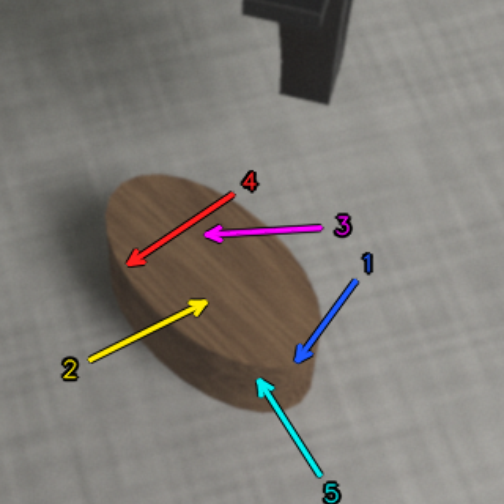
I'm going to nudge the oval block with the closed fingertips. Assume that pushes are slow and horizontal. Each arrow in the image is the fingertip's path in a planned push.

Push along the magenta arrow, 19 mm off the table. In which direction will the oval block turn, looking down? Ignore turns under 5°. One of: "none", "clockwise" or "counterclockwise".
counterclockwise
